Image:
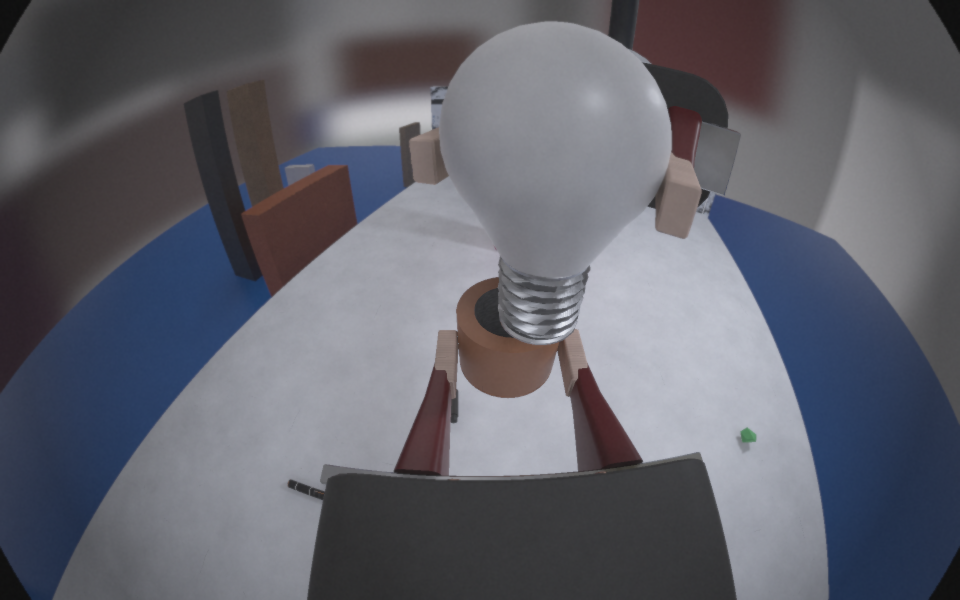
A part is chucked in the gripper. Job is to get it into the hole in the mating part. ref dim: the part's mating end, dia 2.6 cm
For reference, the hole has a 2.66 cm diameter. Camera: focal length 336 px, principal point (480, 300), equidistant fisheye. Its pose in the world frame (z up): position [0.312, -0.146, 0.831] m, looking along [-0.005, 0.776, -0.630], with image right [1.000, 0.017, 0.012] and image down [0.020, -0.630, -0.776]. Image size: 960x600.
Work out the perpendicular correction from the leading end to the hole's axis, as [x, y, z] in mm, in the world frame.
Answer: [-7.5, 12.5, 0.6]
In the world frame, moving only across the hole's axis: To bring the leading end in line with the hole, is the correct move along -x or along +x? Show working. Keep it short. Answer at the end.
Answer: Move right ≈ -9.4 mm, along [0.99, -0.16, 0.00]
Move farther from the camera ≈ 11.1 mm, along [0.16, 0.98, 0.06]
x: -9.4 × 0.99 + 11.1 × 0.16 = -7.5 mm
Answer: -x
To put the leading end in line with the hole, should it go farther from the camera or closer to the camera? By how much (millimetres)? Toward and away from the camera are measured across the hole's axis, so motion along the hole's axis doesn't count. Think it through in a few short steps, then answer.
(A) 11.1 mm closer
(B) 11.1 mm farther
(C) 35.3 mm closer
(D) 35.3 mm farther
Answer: Leading end at (537, 316), hole at (510, 310)
Gap along the axis ≈ 9.3 mm
Pushed straight in, it lands at (534, 336)
Its miss has a component of 22.7 px closer to the camera
Scale that way ≈ 2.04 px/mm
Offset = 22.7 / 2.04 = 11.1 mm
Answer: B
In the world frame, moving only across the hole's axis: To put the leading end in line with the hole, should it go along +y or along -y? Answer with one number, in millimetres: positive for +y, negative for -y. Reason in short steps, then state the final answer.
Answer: Move right ≈ -9.4 mm, along [0.99, -0.16, 0.00]
Move farther from the camera ≈ 11.1 mm, along [0.16, 0.98, 0.06]
y: -9.4 × -0.16 + 11.1 × 0.98 = 12.4 mm
Answer: +12.4
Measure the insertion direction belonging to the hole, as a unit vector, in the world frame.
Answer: [0.01, 0.06, -1.00]
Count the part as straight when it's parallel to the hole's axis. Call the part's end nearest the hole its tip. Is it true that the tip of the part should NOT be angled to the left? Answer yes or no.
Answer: no
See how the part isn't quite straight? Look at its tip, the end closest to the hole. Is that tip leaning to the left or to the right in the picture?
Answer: Right
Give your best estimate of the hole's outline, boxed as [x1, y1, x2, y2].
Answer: [474, 286, 547, 337]
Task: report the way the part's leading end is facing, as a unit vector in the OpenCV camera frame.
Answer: [0.03, 0.75, 0.67]
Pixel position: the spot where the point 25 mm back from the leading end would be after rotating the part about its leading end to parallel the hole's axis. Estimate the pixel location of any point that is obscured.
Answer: (548, 251)
